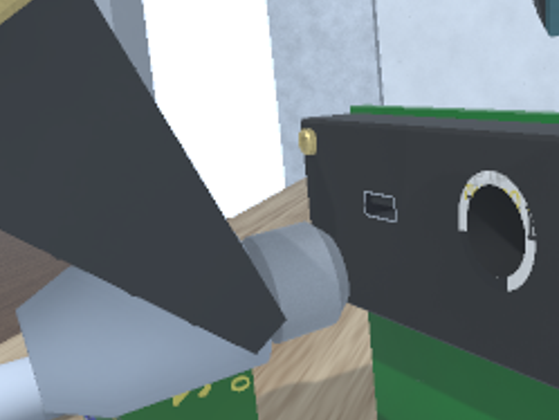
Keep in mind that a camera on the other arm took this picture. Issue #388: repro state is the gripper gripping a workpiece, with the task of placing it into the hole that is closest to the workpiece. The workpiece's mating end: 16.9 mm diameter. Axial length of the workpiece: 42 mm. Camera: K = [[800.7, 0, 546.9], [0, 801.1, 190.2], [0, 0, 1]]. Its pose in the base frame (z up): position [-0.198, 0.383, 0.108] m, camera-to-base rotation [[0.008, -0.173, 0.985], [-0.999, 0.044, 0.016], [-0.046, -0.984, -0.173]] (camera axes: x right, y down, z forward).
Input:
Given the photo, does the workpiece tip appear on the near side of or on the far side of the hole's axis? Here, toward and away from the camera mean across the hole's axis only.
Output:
Far side
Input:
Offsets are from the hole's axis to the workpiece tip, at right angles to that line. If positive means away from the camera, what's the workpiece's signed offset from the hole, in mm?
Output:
+3.5 mm
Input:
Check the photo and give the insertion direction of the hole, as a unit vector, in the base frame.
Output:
[0.68, -0.73, 0.00]
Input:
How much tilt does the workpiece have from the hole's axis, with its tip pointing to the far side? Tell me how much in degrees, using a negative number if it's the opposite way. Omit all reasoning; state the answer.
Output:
-7
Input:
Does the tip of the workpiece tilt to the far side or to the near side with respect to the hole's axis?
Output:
Near side
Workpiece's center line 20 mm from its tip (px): (202, 308)
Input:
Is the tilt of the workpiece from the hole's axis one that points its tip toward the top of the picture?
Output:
Yes
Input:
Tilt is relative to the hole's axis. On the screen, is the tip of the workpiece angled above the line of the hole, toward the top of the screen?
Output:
Yes
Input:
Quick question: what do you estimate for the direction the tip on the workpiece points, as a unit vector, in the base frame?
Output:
[0.60, -0.79, 0.09]
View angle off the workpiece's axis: 71°
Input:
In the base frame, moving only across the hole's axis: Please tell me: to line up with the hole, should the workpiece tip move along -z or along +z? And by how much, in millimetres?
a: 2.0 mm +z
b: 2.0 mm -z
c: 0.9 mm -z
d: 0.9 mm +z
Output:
d
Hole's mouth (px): (495, 231)
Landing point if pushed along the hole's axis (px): (483, 233)
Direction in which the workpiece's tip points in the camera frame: [0.79, -0.23, 0.57]
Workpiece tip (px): (332, 268)
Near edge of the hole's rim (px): (523, 224)
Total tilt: 8°
